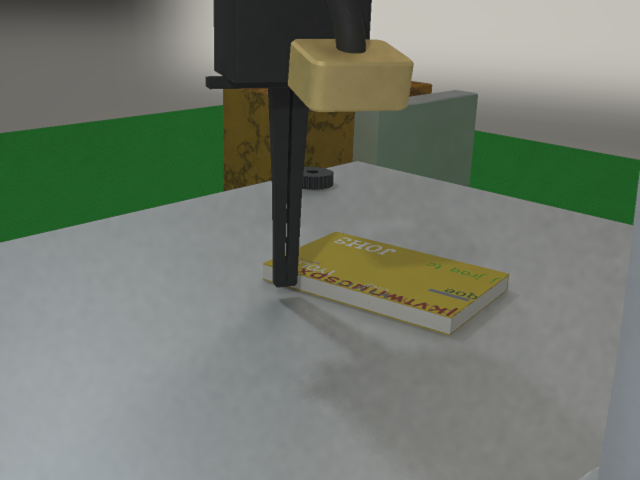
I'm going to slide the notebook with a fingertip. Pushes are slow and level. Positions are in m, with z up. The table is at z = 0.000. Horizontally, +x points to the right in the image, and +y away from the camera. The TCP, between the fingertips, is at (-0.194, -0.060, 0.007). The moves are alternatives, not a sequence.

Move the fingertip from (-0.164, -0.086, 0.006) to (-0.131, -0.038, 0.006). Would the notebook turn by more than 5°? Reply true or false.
false

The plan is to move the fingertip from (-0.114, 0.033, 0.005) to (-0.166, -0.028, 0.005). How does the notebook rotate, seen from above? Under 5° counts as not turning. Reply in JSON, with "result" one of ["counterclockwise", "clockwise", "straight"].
{"result": "counterclockwise"}

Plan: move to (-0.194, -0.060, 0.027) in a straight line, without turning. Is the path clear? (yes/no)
yes

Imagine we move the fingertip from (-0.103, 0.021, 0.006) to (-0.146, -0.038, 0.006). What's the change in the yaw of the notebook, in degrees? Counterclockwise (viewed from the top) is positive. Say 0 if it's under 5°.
27

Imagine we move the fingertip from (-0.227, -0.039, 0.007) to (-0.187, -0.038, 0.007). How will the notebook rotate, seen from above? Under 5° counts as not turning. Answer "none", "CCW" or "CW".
CW

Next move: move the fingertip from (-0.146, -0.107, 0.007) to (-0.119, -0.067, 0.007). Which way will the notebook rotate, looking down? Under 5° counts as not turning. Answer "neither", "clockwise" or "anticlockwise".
anticlockwise

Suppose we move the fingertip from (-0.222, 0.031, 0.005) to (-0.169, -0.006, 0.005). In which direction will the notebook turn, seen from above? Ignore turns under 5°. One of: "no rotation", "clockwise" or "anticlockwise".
no rotation

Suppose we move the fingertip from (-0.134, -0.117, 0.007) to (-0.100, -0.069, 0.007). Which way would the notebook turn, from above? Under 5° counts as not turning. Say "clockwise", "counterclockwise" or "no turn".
counterclockwise

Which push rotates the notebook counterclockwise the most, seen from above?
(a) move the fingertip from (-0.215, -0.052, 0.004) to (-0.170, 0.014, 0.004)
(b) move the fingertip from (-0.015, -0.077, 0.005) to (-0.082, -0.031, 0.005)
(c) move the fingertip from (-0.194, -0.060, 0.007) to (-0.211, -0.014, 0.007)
(b)

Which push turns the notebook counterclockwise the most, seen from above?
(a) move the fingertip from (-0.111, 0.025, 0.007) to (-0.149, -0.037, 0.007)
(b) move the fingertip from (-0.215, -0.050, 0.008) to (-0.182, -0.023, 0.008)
(a)

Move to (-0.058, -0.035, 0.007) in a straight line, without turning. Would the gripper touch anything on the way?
Yes.
